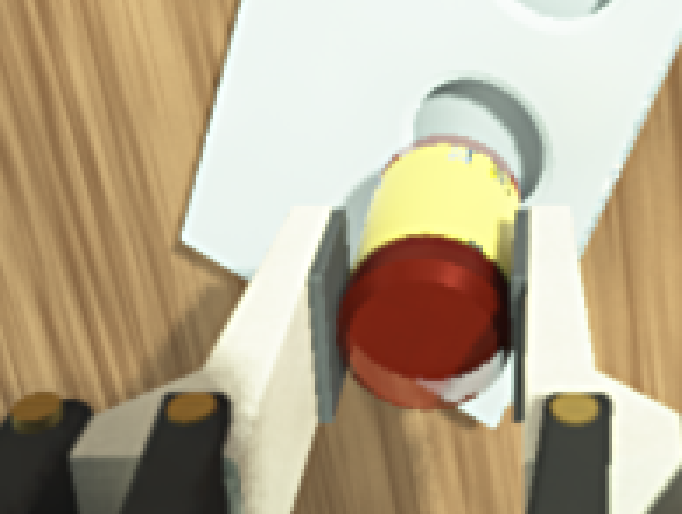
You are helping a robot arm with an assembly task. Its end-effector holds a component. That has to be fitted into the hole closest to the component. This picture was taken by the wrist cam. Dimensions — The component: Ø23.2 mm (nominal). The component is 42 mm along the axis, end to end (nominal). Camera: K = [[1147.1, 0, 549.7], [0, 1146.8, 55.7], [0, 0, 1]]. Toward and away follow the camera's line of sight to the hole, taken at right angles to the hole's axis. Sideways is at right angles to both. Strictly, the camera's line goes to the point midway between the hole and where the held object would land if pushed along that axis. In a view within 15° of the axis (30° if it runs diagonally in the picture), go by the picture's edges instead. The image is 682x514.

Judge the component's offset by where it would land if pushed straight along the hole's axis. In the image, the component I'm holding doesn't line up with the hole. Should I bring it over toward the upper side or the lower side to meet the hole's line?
upper
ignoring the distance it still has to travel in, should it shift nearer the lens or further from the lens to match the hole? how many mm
nearer the lens, 2.5 mm
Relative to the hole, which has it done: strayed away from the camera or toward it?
away
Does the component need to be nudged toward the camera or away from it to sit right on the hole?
Toward it
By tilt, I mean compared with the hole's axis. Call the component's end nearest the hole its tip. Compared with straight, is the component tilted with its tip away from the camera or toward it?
It's tilted with its tip away from the camera.
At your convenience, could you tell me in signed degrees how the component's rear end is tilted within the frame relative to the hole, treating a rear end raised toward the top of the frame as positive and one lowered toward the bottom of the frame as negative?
-16°
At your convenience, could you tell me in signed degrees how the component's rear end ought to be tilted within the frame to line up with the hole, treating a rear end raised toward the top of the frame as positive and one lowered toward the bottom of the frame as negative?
+16°
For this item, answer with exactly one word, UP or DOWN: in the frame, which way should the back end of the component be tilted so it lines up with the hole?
UP
